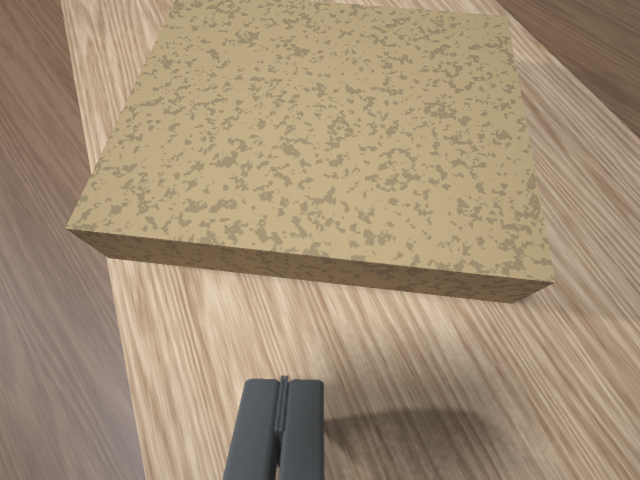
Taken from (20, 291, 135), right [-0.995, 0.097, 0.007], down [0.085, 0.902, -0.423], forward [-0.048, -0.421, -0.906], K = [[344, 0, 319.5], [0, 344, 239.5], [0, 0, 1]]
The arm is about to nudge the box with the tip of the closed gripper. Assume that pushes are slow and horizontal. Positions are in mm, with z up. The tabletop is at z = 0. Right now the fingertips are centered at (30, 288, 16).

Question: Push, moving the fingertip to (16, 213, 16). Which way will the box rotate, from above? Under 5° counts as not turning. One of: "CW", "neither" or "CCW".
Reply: neither

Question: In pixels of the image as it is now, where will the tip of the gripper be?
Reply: (311, 191)

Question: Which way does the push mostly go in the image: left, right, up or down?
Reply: up

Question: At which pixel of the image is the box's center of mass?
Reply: (324, 126)
